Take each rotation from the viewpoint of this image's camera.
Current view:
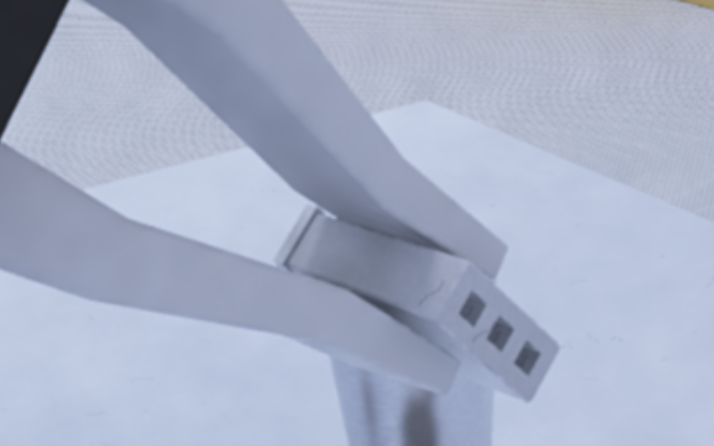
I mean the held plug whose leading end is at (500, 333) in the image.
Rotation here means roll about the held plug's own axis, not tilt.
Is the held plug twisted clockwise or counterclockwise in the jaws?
clockwise
